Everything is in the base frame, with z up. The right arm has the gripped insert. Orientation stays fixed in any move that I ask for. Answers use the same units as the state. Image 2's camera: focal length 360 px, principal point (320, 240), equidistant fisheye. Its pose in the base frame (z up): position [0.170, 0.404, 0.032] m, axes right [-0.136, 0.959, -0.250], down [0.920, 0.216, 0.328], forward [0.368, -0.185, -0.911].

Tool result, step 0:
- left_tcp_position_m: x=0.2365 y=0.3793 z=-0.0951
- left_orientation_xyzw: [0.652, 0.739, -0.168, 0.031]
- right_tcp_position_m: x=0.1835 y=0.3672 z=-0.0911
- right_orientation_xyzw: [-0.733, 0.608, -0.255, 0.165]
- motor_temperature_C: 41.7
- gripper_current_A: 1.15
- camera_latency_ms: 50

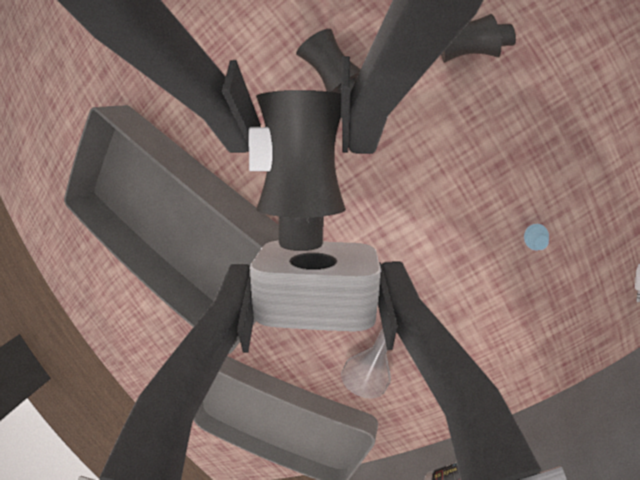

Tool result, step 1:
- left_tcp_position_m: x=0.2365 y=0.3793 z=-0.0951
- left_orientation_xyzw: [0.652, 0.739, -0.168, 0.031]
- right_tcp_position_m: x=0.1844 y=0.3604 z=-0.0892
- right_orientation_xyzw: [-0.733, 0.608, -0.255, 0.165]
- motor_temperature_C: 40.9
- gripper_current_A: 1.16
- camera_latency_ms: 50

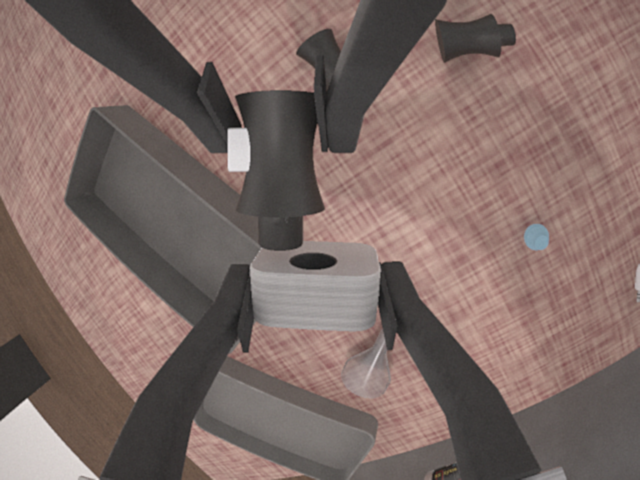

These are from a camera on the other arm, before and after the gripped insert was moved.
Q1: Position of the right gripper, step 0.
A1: x=0.1835 y=0.3672 z=-0.0911
